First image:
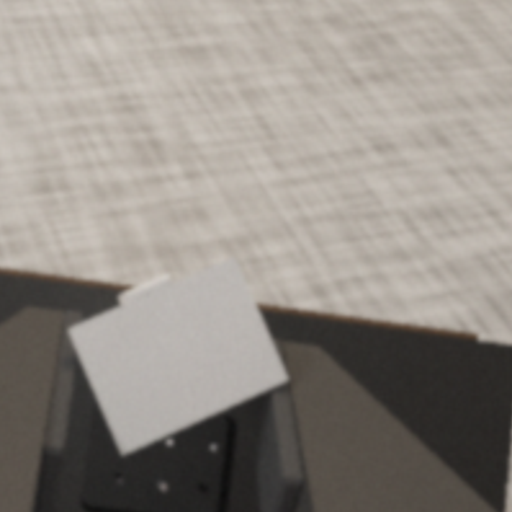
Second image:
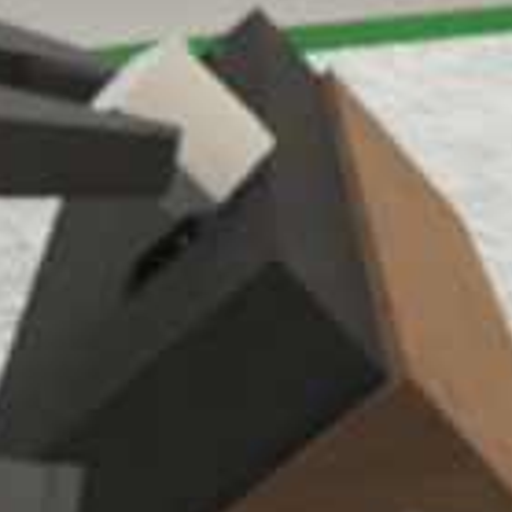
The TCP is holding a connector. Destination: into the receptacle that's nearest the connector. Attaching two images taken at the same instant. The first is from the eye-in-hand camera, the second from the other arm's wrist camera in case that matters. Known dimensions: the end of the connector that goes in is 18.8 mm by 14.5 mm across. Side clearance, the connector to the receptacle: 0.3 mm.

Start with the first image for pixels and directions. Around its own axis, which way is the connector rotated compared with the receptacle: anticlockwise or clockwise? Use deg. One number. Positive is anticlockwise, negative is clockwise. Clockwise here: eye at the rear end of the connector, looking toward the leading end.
31

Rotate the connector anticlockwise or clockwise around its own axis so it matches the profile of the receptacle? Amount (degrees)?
31° clockwise

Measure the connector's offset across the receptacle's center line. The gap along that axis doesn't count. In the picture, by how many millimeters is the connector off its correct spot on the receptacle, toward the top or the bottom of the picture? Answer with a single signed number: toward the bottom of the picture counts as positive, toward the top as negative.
-14.9 mm

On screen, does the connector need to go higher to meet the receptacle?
No

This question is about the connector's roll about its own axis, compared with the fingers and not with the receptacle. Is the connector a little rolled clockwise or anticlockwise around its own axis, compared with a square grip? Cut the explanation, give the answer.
anticlockwise
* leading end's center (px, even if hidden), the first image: (159, 351)
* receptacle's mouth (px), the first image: (159, 464)
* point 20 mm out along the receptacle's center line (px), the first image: (174, 480)
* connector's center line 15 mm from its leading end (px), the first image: (172, 353)
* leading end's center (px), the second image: (223, 180)
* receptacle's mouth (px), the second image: (160, 254)
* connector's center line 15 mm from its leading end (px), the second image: (155, 111)
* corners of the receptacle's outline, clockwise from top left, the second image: (128, 265), (198, 205), (196, 241), (120, 305)
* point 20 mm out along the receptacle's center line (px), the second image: (72, 160)
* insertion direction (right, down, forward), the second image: [0.67, 0.69, 0.27]
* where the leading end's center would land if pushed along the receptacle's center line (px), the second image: (232, 189)
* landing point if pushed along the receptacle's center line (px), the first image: (158, 352)
